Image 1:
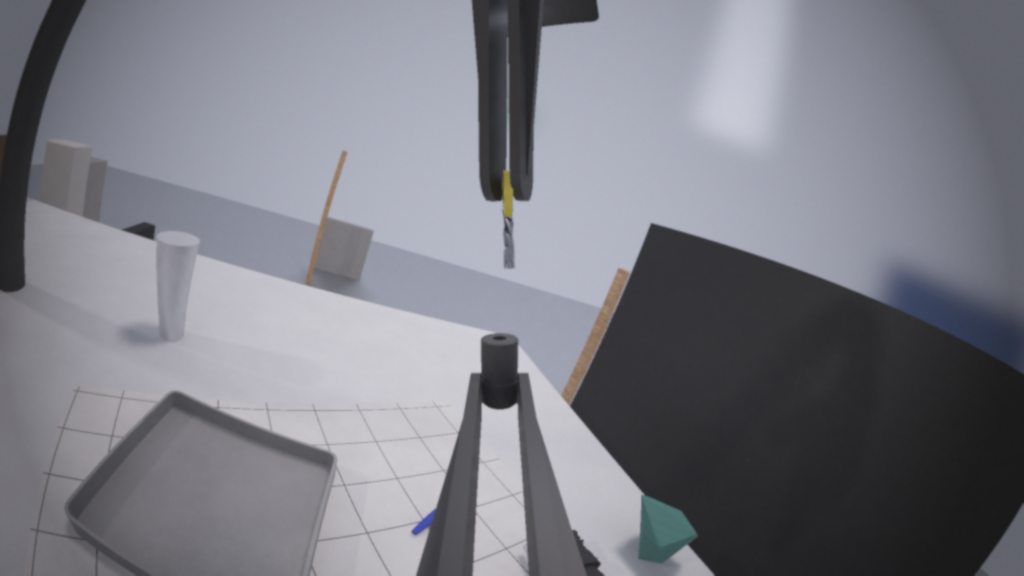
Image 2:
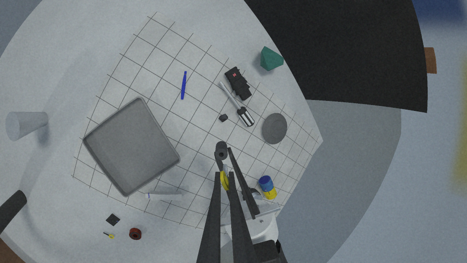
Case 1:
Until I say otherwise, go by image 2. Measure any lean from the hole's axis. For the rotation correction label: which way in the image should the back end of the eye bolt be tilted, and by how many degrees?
Right, 2°
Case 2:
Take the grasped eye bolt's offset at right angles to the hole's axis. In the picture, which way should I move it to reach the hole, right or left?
left
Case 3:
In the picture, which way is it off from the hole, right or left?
right
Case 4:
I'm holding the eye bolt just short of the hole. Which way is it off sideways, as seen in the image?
Right.
